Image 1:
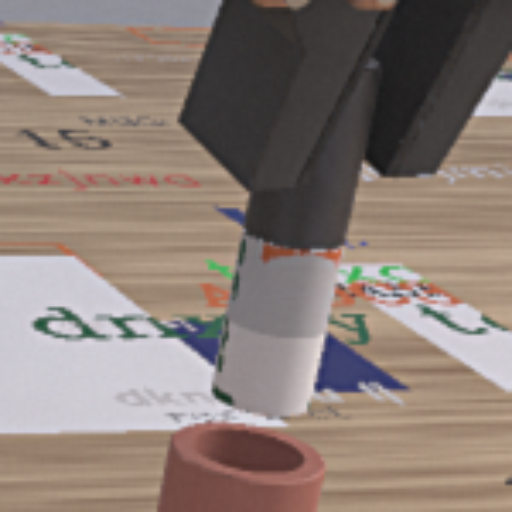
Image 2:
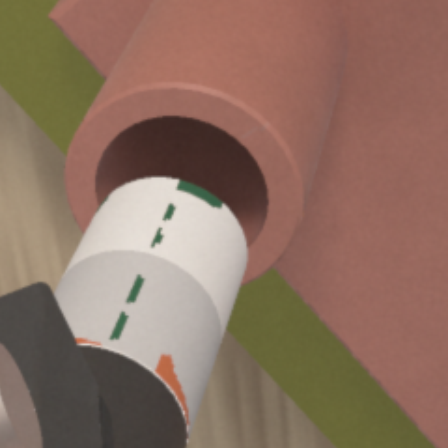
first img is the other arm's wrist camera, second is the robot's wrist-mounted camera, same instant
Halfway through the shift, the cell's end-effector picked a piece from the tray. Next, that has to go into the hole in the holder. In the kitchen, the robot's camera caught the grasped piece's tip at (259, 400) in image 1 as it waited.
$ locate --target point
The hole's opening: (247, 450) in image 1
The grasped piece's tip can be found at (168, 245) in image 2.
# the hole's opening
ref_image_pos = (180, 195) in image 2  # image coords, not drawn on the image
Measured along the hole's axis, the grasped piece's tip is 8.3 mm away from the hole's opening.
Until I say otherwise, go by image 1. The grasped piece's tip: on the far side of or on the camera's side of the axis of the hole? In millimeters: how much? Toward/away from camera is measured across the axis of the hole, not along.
camera's side, 0.8 mm
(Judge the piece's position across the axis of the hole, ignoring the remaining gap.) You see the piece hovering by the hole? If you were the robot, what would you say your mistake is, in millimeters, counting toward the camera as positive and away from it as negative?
+0.8 mm
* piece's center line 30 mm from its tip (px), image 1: (300, 200)
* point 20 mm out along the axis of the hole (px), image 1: (274, 322)
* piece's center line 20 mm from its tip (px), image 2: (111, 381)
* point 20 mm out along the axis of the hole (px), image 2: (128, 316)
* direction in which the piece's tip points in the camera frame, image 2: [0.30, -0.57, 0.76]
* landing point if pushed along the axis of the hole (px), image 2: (188, 198)
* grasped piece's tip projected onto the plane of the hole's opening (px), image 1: (248, 452)
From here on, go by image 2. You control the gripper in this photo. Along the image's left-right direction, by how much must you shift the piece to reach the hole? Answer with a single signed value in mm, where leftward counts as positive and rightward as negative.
+0.8 mm
